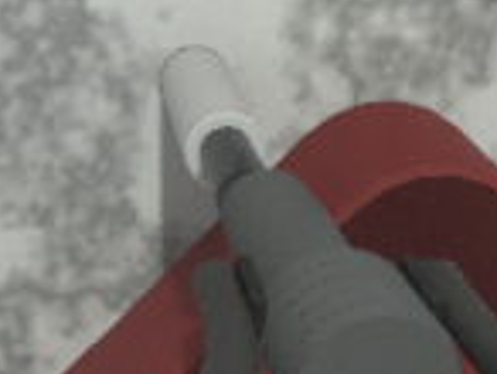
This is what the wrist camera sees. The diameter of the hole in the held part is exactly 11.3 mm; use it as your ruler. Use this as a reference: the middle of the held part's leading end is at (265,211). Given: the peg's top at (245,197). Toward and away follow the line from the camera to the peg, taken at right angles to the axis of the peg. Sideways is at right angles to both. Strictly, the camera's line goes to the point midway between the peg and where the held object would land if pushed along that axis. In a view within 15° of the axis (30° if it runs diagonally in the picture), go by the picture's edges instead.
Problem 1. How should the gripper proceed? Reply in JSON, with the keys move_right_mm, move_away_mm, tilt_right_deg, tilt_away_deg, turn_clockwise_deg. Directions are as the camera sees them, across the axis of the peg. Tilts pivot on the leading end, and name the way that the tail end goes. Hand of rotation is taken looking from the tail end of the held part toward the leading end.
{"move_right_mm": -2.0, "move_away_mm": 3.8, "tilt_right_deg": -3, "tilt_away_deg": 0, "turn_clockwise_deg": 0}

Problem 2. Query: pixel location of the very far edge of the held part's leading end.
(282,249)

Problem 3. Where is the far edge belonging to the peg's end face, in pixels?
(257,222)

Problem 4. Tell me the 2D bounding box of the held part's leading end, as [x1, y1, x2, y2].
[219, 168, 310, 253]

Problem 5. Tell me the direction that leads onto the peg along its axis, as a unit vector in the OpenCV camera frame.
[0.00, -0.37, 0.93]

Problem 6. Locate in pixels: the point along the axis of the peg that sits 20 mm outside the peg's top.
(264,241)

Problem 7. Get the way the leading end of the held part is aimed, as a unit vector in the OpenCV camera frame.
[-0.04, -0.36, 0.93]

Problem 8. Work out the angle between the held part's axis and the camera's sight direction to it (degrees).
23.5 degrees

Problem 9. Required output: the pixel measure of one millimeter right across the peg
5.8

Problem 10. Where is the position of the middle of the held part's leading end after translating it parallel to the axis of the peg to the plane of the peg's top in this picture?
(248,174)
